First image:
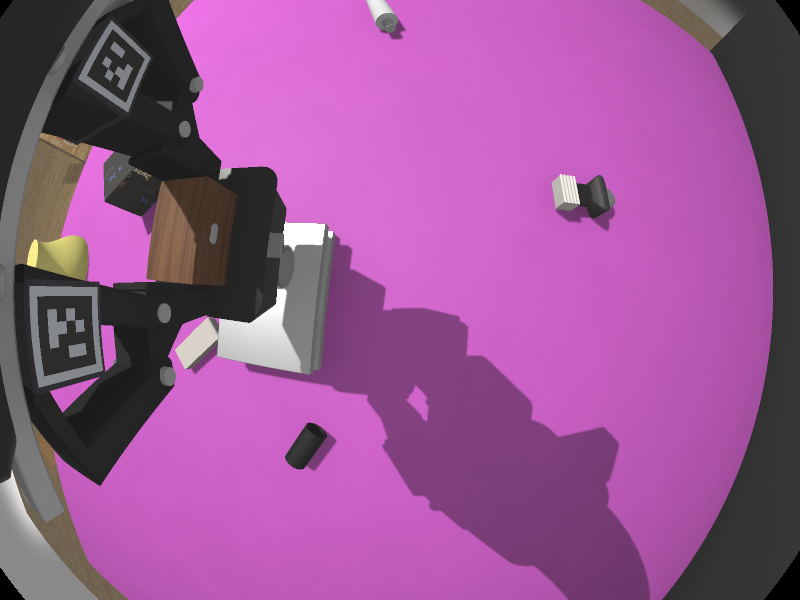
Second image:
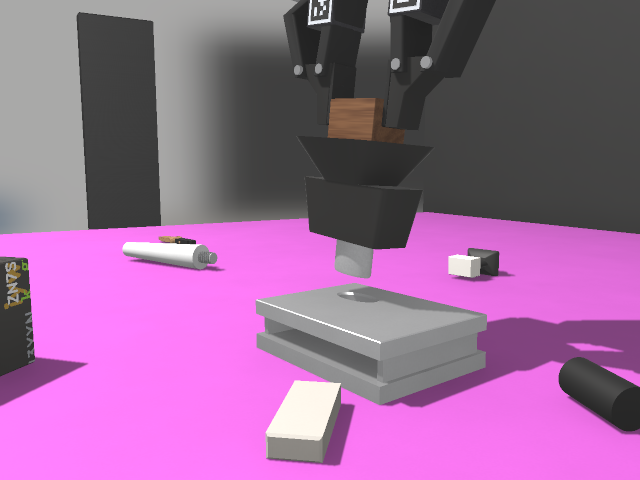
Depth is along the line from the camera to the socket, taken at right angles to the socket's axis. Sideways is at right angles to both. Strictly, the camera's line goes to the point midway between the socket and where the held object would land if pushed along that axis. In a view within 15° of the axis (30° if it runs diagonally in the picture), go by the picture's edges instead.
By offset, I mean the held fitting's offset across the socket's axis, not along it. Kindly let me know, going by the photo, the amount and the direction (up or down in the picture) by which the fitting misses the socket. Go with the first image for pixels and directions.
Up, 2.4 mm
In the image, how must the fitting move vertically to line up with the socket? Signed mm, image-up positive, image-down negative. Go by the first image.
-2.4 mm
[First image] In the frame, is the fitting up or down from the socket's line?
It's up from the line in the frame.
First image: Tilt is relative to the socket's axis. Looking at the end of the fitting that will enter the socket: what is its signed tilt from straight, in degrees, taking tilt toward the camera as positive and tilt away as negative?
-4°
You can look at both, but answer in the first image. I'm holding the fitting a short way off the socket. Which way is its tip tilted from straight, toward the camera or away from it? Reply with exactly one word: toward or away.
away
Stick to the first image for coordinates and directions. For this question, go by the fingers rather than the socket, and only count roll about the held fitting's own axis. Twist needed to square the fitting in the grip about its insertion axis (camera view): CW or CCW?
CCW
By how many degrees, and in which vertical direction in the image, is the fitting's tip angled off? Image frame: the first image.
3° up
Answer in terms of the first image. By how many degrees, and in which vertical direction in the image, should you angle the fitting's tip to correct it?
3° down
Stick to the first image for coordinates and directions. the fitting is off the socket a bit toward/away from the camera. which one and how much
away, 1.7 mm
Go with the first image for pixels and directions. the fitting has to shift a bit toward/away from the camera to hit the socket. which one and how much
toward, 1.7 mm
